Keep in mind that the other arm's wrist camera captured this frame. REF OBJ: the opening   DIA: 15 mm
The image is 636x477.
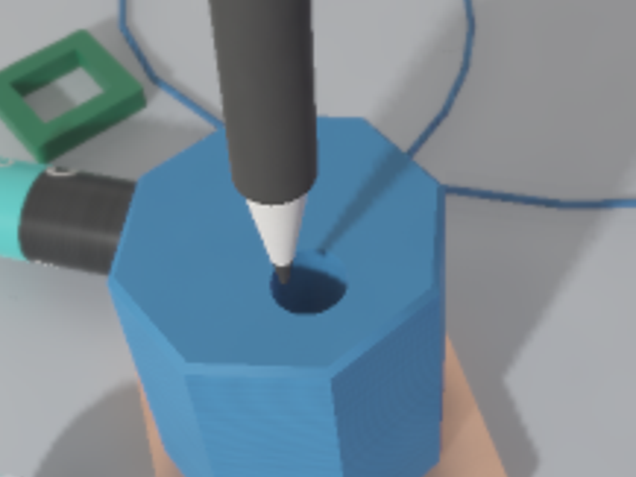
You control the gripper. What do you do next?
Tilt the grasped marker's rear end 2° to the left and 3° away from the viewer, pivoting on its bottom. Shift the grasped marker 0.005 m to the right and 0.002 m away from the viewer. Then guide it straight in.
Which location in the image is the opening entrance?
[309, 281]
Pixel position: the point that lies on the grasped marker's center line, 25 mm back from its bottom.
[277, 202]
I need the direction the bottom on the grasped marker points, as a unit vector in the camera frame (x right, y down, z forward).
[-0.07, 0.69, 0.72]
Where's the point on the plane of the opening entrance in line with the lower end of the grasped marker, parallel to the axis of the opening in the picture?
[286, 293]
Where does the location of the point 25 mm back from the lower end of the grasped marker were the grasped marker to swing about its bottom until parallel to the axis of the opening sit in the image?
[270, 197]
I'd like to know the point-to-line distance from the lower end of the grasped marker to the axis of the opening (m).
0.005
